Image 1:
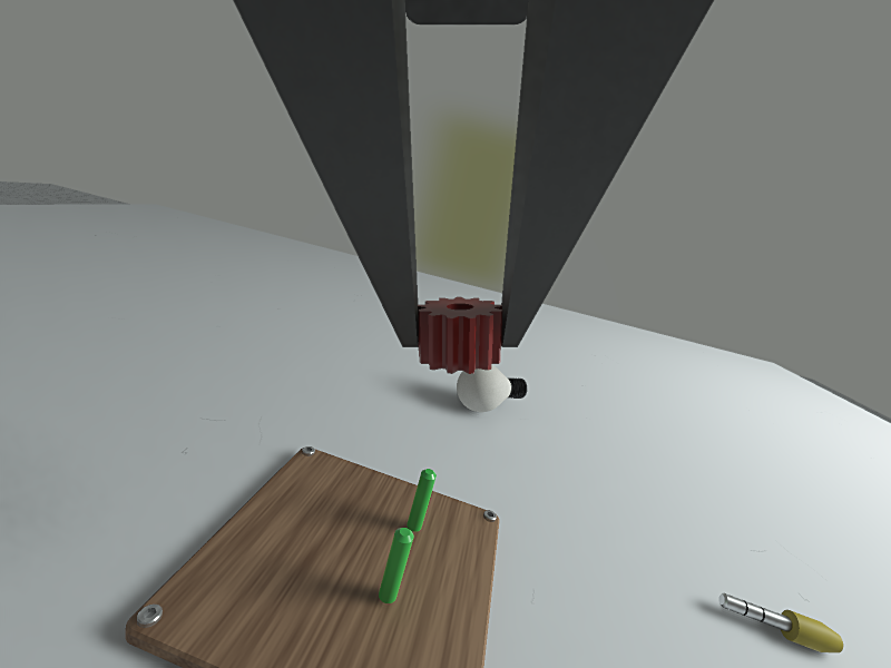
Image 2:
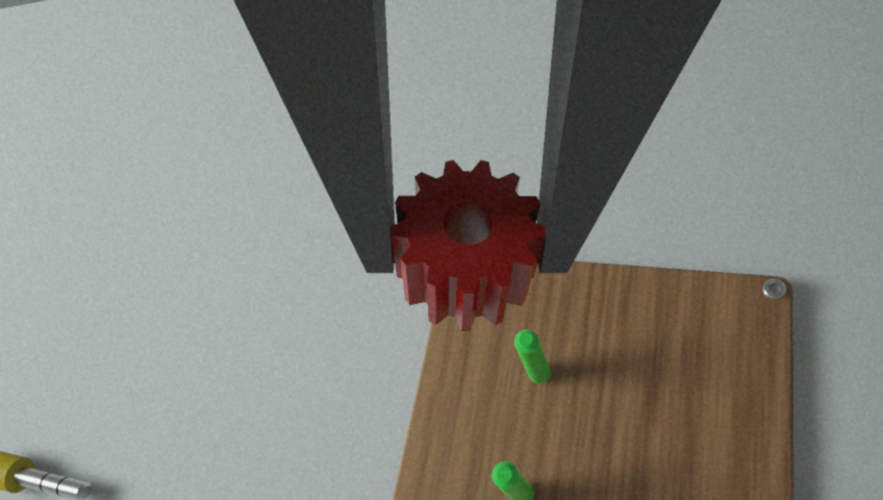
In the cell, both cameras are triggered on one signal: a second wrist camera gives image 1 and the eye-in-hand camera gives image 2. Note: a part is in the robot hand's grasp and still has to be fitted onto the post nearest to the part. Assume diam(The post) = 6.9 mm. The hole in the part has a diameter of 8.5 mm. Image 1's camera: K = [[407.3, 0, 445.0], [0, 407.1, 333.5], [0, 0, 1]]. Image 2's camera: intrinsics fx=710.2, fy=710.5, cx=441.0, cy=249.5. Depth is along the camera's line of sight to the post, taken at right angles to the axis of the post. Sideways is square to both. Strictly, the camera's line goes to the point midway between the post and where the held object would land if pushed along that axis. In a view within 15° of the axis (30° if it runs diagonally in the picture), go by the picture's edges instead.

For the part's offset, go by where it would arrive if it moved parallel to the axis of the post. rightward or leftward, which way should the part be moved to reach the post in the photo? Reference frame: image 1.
leftward
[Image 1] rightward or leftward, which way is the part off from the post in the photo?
rightward
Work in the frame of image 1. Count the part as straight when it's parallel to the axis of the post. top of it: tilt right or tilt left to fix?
right
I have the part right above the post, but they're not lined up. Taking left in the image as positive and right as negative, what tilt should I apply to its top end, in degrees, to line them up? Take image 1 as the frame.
-14.0°
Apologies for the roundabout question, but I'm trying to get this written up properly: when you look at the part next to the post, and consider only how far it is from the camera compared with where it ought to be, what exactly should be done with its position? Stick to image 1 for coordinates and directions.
Move it closer to the camera
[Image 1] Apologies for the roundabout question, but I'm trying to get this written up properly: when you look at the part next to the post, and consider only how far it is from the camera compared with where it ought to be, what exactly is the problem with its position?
It's too far from the camera
